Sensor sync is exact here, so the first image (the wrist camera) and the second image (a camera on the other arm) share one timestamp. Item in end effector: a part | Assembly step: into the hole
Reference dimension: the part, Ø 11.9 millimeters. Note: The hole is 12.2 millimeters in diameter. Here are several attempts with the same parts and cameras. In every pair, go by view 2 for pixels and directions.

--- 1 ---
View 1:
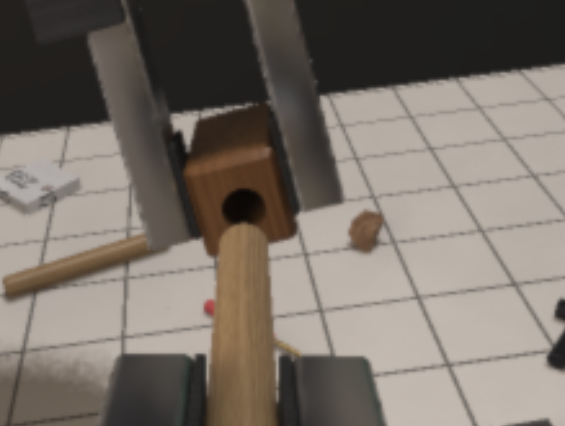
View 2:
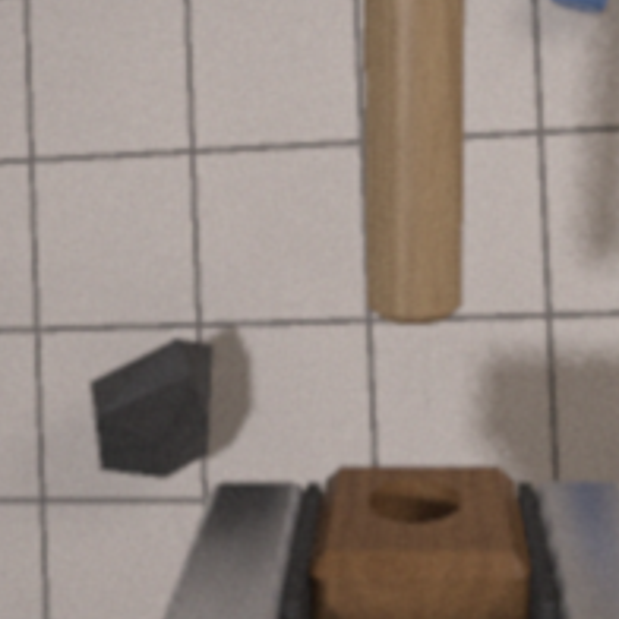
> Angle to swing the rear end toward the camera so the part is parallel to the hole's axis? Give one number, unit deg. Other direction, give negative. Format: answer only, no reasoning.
0
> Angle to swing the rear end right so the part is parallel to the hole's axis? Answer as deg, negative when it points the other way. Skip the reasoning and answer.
0
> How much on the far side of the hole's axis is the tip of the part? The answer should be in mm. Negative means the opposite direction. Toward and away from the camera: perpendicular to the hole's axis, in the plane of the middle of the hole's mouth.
0
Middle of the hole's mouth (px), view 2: (414, 500)
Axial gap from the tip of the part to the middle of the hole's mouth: 25 mm

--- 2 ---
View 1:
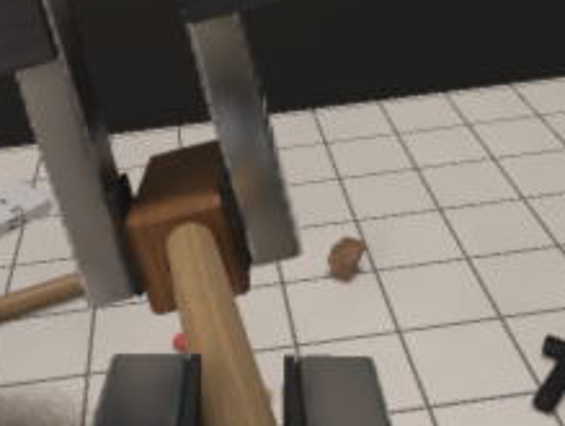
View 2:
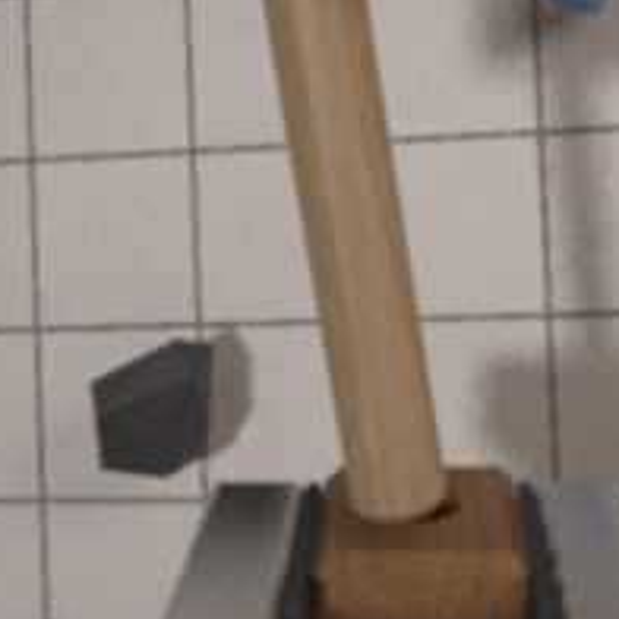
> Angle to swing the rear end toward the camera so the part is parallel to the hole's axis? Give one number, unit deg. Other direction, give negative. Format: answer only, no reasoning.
3
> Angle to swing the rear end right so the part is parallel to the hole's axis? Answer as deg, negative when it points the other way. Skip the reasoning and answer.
9
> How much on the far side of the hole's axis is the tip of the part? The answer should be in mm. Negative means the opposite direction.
-6
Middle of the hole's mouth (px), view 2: (414, 500)
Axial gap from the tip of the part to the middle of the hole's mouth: 2 mm

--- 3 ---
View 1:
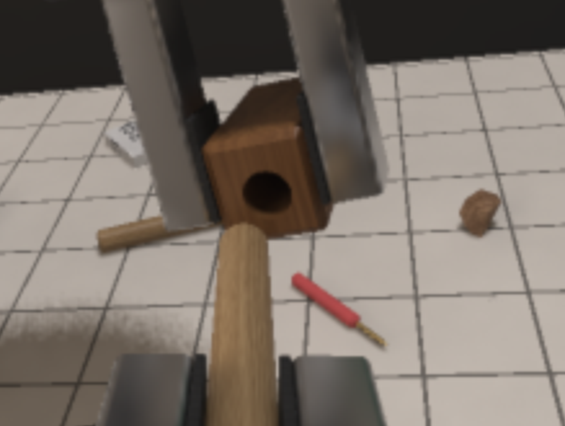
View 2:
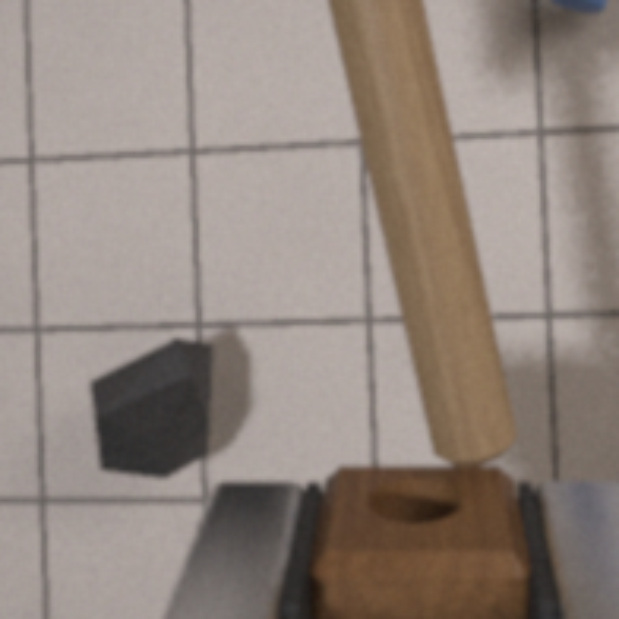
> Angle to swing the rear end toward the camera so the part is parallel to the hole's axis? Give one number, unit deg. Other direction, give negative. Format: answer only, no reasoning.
0
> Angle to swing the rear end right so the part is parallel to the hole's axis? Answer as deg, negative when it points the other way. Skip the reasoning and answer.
12
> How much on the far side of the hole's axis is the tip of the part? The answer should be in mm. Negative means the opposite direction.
11
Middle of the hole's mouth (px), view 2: (414, 500)
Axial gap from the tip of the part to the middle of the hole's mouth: 2 mm
